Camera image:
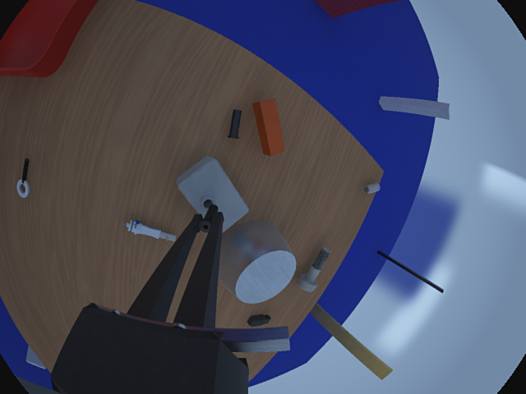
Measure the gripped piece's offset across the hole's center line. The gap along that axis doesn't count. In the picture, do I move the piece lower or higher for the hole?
Move it higher in the picture.

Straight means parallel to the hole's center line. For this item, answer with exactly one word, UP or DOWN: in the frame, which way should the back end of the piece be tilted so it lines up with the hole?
UP

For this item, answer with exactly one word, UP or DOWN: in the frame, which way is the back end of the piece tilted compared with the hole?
DOWN

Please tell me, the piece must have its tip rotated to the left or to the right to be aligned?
To the left.

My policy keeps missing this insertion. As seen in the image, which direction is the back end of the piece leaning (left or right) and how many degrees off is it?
Left, 29 degrees

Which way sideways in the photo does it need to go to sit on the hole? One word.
left

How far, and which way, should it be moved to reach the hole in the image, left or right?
4.0 mm left
